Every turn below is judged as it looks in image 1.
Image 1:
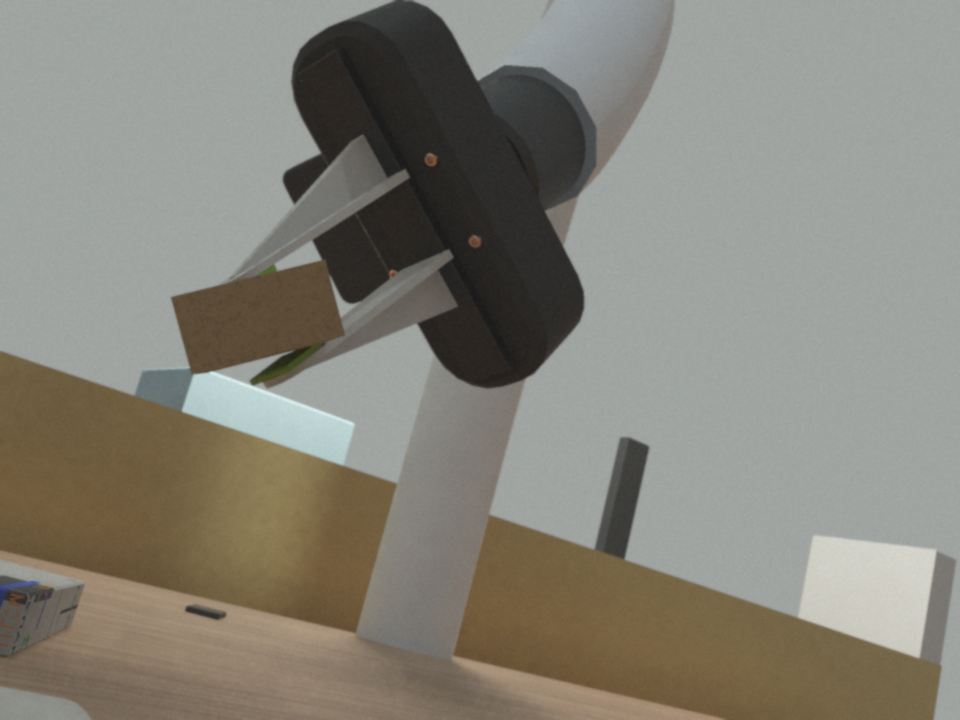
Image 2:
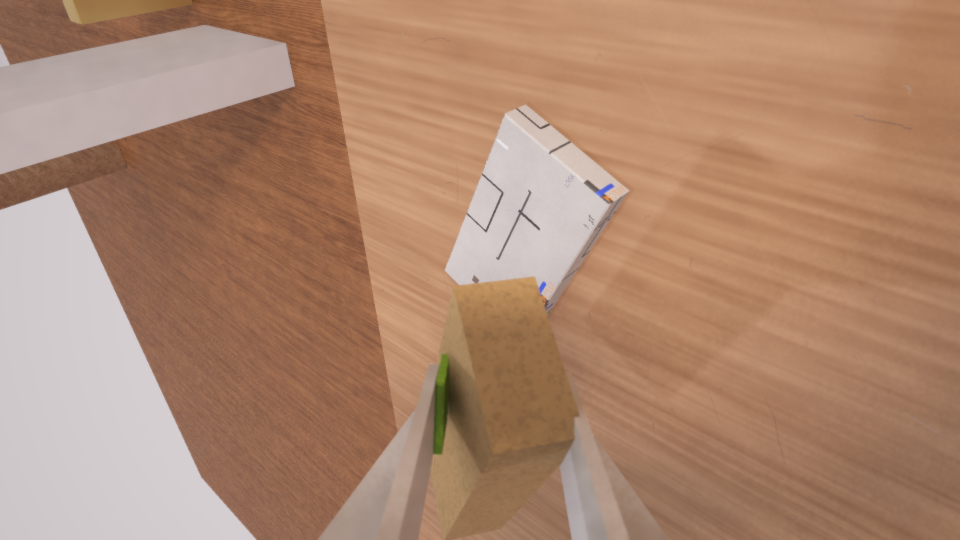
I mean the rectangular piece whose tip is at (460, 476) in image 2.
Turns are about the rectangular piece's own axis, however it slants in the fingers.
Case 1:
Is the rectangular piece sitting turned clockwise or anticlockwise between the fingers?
clockwise
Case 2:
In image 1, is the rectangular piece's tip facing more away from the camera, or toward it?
toward
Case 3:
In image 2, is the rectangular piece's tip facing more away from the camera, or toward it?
away
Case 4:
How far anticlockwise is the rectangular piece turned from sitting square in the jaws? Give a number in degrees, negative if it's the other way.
-16
